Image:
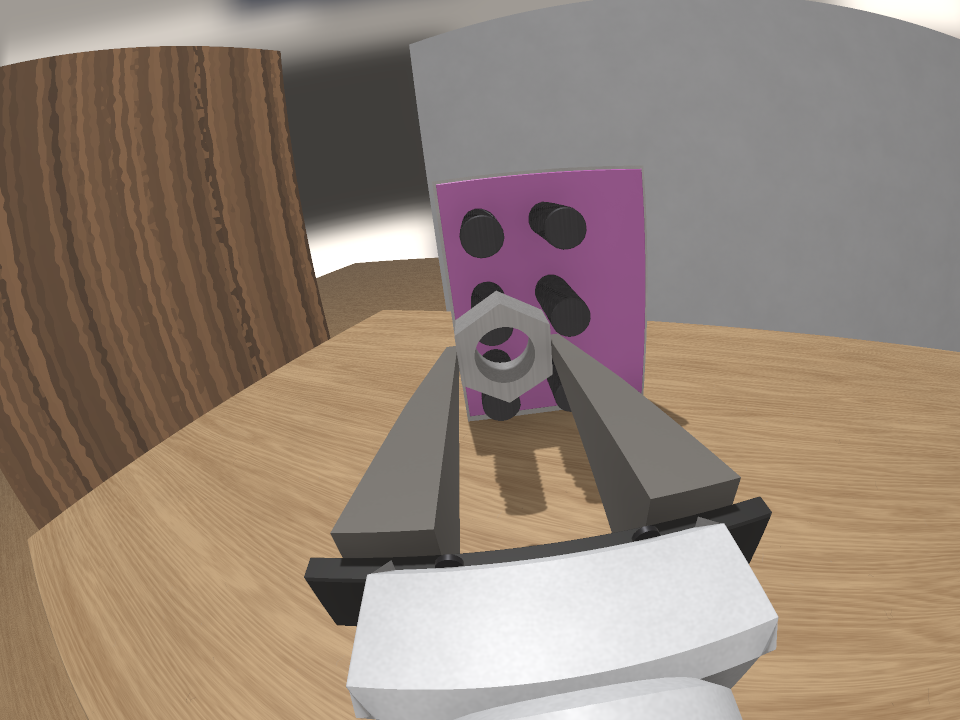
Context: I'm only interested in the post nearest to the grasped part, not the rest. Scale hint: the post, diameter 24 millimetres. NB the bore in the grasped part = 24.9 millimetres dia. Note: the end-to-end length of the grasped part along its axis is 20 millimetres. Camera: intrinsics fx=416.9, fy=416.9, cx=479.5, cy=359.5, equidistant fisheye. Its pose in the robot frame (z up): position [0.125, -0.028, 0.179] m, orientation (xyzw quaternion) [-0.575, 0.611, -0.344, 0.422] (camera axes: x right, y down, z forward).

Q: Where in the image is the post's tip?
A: (492, 327)
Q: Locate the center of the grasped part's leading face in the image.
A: (501, 337)
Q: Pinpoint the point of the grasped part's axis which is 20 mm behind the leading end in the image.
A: (504, 355)
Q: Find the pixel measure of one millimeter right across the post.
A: 1.8
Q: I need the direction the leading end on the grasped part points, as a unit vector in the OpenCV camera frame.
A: [-0.03, -0.41, 0.91]
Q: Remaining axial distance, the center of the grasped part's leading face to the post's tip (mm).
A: 43.1 mm
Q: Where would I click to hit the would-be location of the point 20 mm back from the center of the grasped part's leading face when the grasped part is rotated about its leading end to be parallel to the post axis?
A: (504, 355)
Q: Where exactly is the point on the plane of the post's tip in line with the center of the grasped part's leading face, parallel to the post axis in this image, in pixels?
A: (495, 309)
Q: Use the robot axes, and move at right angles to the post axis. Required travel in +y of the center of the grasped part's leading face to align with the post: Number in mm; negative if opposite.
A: +2.6
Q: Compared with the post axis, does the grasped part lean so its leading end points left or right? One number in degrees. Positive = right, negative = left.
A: 0.0
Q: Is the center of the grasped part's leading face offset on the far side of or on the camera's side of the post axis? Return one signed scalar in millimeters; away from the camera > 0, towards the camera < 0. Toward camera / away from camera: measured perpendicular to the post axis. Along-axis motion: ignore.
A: -9.8
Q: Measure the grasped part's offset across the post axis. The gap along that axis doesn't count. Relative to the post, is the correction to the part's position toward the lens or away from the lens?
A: Away from the lens
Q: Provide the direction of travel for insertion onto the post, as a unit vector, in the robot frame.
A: [1.00, 0.04, 0.00]
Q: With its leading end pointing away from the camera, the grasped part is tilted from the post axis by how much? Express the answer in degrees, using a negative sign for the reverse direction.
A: 0.0
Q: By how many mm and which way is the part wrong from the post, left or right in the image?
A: 3.3 mm right
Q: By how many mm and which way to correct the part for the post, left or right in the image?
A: 3.3 mm left
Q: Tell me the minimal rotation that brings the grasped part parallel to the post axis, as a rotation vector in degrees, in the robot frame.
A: [0, 0, 0]
